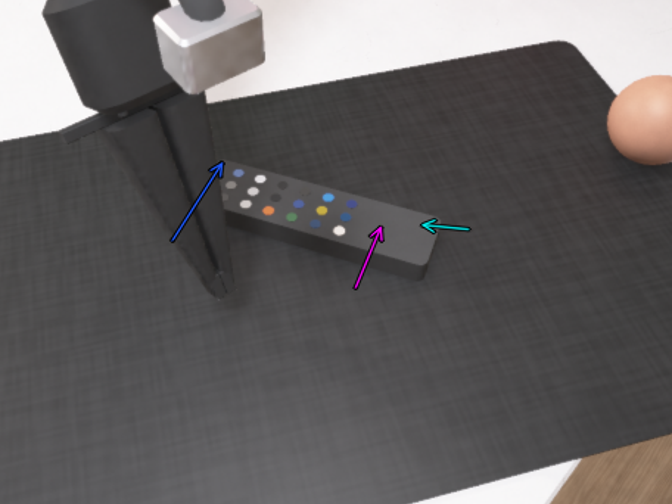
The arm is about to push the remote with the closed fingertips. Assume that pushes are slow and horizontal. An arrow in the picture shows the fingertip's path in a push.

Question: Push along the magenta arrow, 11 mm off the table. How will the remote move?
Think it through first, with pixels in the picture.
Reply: The push goes from (355, 287) to (380, 227).
In the picture, it goes mostly up.
The center of mass is at (316, 217).
The push's line passes right of the center of mass.
Pushing up, right of the center of mass, turns it counterclockwise.
Answer: It slides, and turns counterclockwise by about 25° (seen from above).
